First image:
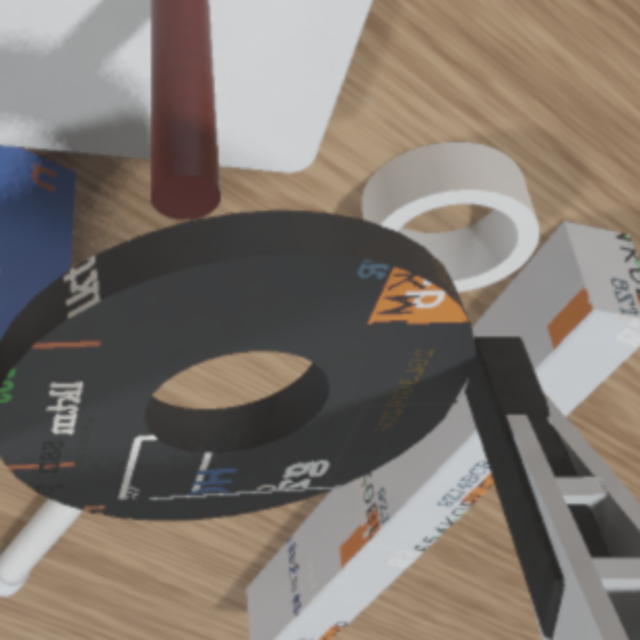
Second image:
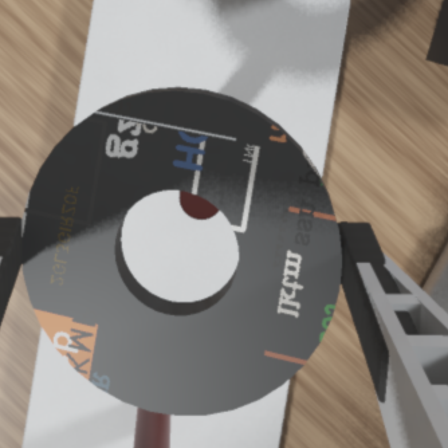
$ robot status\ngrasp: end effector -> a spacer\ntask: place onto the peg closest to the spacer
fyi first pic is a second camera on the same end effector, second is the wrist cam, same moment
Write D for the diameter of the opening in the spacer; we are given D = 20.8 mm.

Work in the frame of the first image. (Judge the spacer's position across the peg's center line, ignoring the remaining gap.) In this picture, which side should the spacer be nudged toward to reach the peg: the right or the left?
It should be nudged toward the left.
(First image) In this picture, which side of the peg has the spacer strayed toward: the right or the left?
It has strayed toward the right.
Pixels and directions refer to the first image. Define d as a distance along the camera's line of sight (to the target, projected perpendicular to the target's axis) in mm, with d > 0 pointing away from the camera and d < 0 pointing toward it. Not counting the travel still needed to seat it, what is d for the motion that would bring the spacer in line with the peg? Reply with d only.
0.8
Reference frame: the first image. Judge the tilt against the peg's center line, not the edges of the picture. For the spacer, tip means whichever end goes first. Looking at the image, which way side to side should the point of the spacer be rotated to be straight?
Right
